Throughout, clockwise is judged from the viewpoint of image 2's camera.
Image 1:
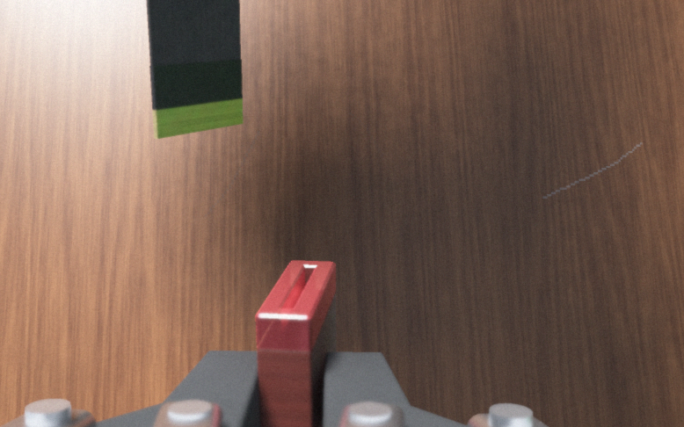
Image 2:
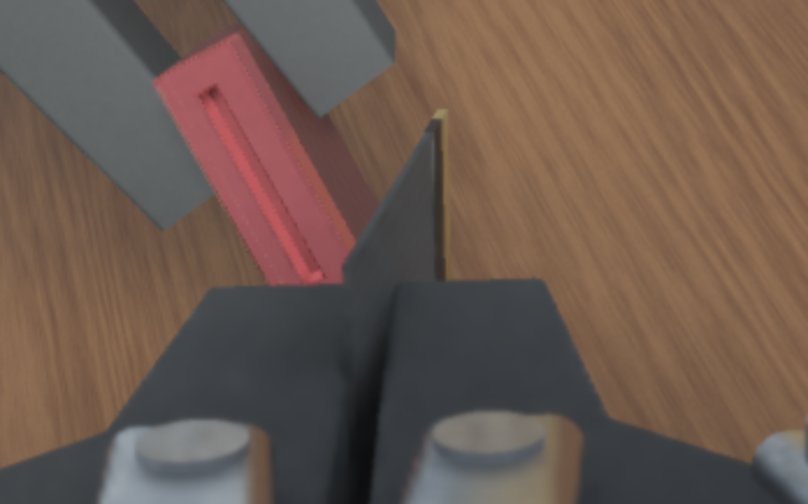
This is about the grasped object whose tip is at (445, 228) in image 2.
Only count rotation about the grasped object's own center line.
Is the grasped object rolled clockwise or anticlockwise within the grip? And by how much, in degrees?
0°
